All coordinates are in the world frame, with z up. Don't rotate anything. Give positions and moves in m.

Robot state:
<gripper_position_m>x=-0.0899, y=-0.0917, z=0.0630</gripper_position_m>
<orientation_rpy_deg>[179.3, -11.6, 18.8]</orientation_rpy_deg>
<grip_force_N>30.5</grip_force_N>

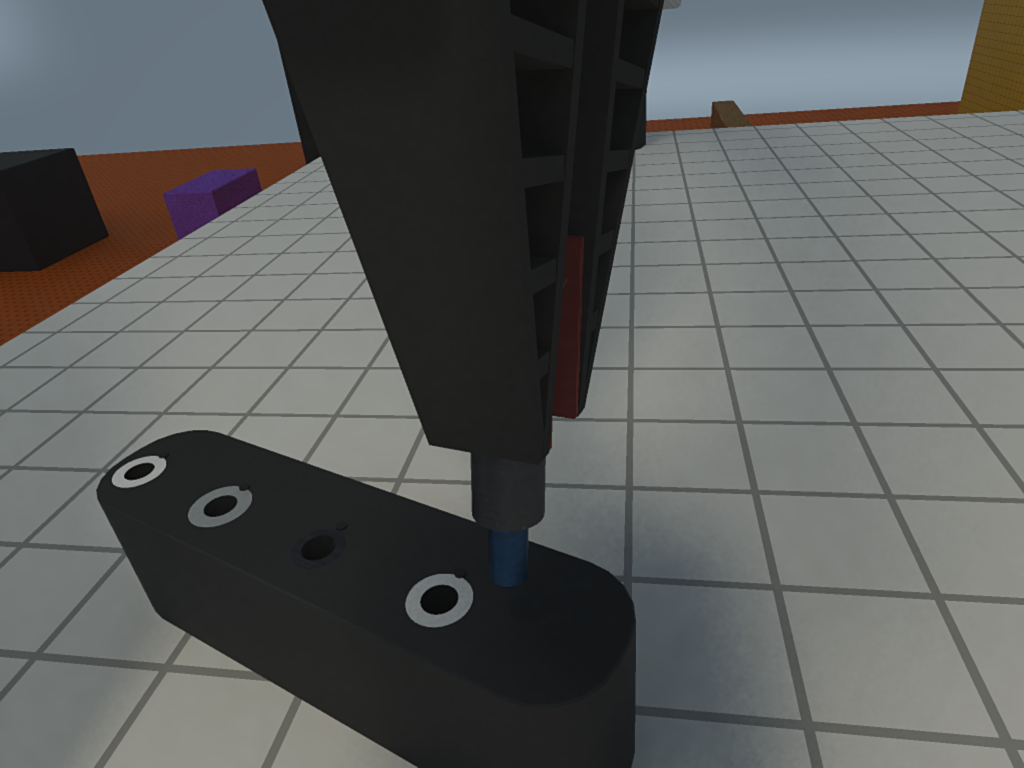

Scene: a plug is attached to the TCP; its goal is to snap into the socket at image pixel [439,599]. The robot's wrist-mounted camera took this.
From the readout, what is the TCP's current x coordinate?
-0.0899 m
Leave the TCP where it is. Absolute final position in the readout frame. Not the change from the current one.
x=-0.0899, y=-0.0917, z=0.0630
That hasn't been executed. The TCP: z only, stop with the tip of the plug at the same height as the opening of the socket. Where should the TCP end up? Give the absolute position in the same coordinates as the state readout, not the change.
x=-0.0899, y=-0.0917, z=0.0556
